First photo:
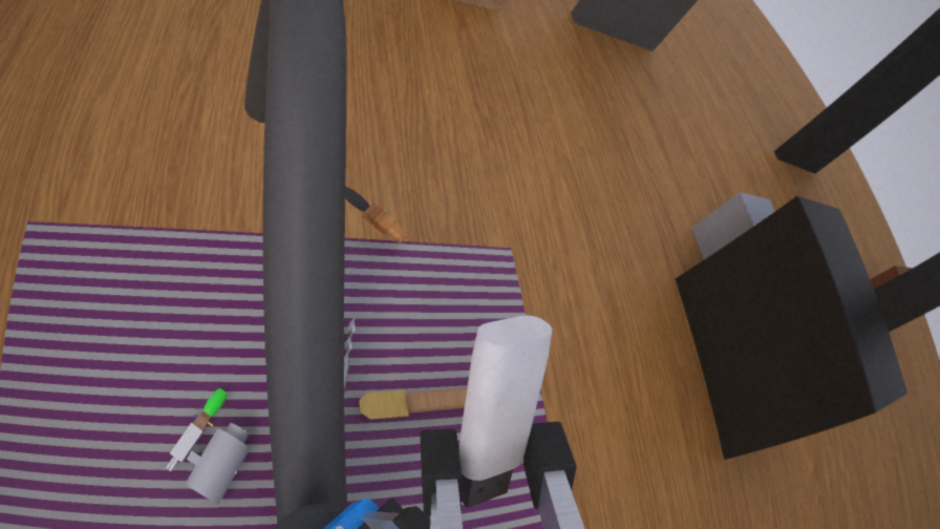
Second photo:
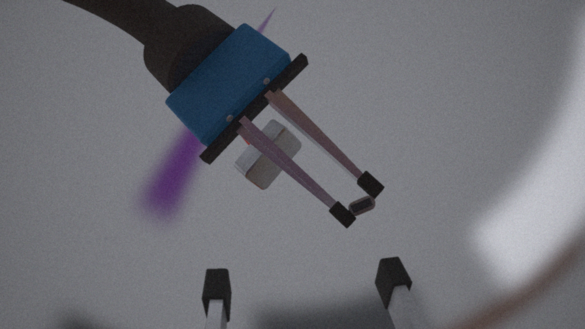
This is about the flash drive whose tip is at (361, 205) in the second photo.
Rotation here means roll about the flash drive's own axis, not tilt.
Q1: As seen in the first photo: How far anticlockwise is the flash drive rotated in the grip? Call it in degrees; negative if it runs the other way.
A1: 25
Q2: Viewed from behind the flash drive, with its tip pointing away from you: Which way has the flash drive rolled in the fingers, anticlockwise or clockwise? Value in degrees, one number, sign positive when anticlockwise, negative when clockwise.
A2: 25
